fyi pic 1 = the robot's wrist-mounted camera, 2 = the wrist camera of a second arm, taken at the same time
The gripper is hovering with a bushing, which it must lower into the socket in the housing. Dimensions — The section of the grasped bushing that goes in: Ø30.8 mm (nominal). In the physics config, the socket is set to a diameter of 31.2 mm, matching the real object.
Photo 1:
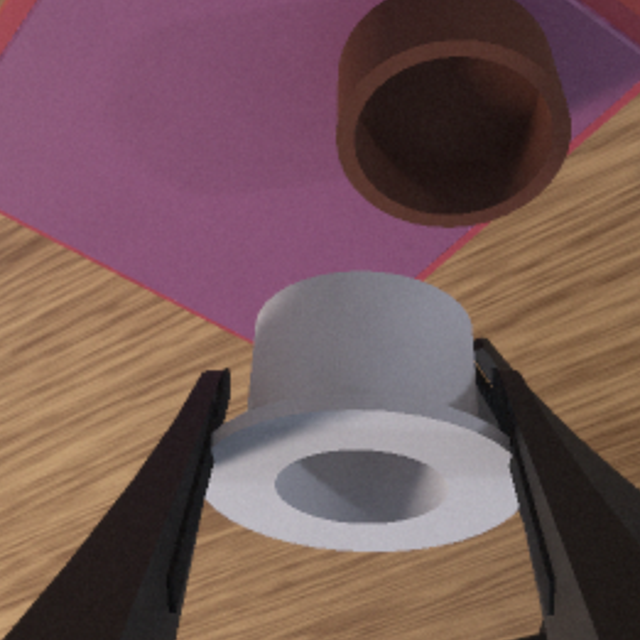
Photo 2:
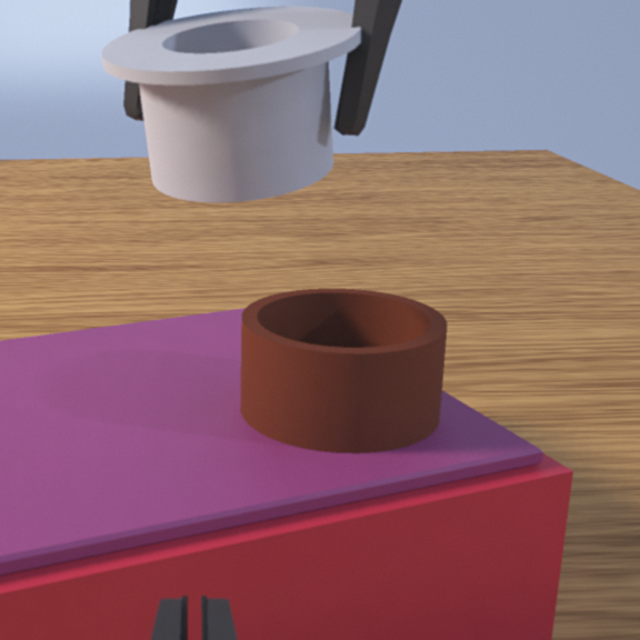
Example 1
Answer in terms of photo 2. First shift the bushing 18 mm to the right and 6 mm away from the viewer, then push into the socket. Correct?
Not yet. Tilt the bushing's tail end 5 deg to the right and 9 deg away from the viewer, pivoting on its leading end. Then make that move, and push it straight in.
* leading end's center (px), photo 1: (363, 334)
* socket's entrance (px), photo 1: (452, 140)
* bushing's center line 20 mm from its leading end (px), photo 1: (361, 470)
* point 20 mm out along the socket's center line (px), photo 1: (464, 225)
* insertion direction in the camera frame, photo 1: [0.03, -0.57, 0.82]
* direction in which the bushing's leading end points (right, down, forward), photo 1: [0.04, -0.71, 0.70]
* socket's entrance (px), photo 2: (342, 317)
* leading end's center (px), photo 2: (241, 168)
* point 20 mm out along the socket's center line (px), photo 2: (347, 210)
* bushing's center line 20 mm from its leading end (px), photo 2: (231, 50)
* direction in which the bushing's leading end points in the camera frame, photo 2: [0.12, 0.88, 0.45]
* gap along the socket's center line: 28 mm
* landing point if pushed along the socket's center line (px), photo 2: (239, 326)
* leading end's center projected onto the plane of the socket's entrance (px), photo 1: (362, 203)
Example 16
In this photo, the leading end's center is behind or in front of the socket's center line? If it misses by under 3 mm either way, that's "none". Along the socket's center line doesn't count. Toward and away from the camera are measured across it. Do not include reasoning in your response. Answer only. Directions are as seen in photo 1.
behind
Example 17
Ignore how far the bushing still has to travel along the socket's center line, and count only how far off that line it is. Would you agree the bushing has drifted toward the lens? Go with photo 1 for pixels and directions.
No
